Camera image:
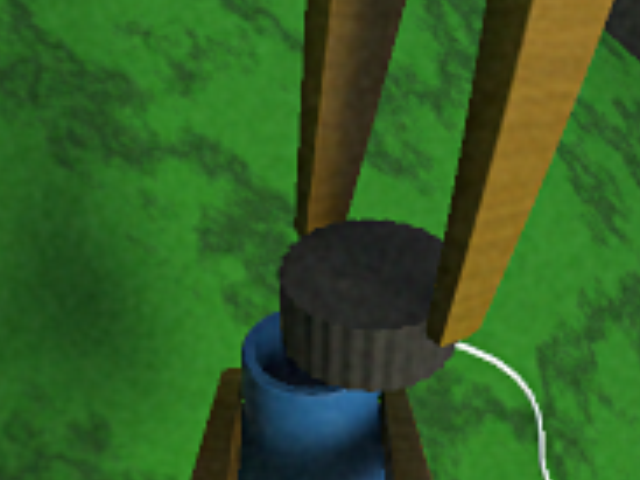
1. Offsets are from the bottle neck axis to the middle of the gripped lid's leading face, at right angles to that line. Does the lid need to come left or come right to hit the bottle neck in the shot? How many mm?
Left, 10 mm
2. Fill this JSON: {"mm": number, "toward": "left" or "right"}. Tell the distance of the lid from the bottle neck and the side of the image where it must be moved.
{"mm": 10, "toward": "left"}
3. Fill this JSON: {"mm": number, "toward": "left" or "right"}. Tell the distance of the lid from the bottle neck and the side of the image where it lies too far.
{"mm": 10, "toward": "right"}
